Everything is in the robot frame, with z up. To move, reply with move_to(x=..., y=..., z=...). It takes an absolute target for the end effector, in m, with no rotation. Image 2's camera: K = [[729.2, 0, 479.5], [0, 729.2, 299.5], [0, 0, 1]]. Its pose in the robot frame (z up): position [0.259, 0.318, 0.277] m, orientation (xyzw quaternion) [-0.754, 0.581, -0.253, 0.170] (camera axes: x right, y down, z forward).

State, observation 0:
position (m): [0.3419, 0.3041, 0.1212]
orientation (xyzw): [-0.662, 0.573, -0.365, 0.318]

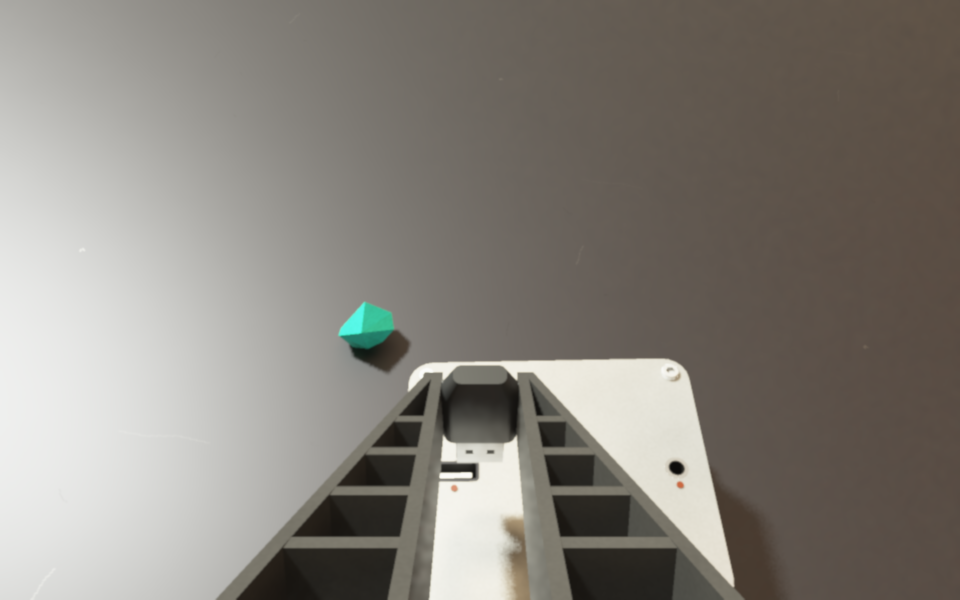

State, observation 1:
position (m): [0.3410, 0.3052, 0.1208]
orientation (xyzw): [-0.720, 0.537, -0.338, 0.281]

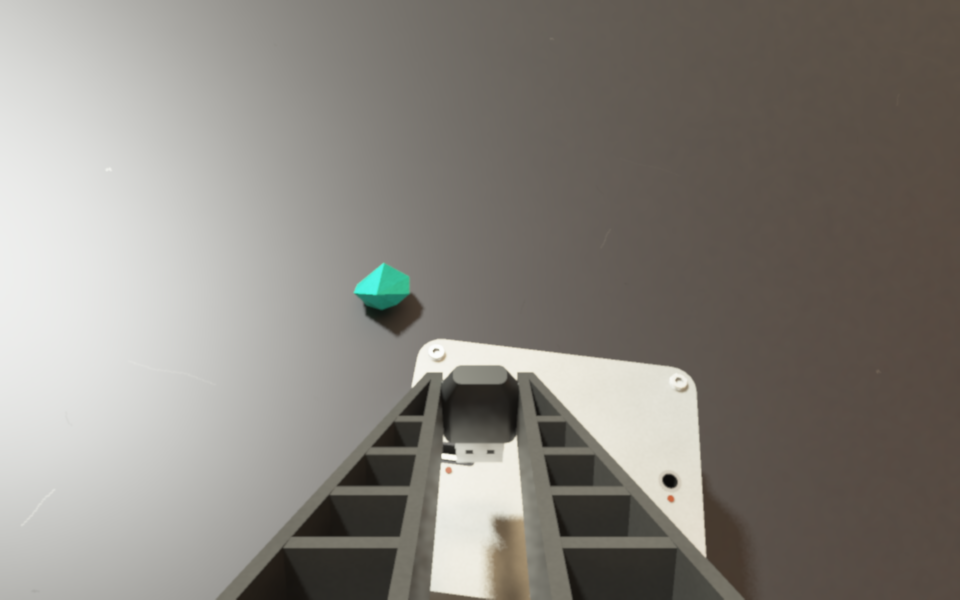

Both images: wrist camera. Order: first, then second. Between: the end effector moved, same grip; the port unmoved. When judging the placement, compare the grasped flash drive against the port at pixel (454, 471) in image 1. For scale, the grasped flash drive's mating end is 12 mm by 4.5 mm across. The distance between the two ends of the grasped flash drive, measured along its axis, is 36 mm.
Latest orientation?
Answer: [-0.720, 0.537, -0.338, 0.281]
